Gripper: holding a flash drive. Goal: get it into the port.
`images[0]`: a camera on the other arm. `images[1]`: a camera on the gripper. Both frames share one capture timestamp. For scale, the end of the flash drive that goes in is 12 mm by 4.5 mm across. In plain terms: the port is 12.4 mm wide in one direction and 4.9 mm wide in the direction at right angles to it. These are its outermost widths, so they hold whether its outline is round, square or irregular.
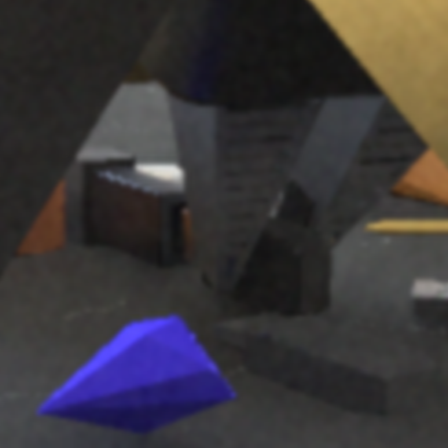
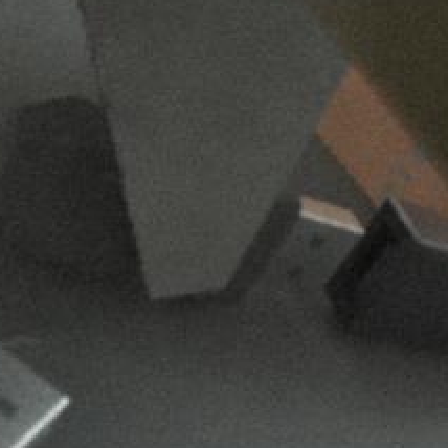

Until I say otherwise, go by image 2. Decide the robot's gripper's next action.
It's lined up and straight, so push it straight in.
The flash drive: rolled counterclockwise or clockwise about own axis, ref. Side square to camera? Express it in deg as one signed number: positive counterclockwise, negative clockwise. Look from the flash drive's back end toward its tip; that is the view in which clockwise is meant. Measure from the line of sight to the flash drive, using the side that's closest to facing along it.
-32
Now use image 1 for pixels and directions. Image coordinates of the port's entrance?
(180, 229)
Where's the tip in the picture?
(193, 234)
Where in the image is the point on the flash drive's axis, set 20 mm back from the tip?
(241, 253)
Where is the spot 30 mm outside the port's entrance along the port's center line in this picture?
(253, 257)
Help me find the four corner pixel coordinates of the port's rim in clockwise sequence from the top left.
(170, 203), (189, 201), (189, 254), (170, 256)
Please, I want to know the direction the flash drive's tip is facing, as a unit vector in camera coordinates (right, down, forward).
[-0.30, -0.15, 0.94]
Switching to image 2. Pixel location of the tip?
(334, 255)
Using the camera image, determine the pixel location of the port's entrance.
(367, 264)
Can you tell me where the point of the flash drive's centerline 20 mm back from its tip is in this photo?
(205, 219)
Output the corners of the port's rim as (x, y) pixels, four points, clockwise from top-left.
(385, 219), (399, 242), (349, 308), (337, 284)
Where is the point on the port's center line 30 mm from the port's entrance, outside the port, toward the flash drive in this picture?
(176, 212)
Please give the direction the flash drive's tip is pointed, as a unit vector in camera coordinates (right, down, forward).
[0.88, 0.23, 0.42]
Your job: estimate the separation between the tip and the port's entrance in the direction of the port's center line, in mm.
5.9
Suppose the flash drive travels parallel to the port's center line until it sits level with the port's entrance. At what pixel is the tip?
(367, 264)
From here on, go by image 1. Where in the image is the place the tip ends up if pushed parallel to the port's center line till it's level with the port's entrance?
(180, 229)
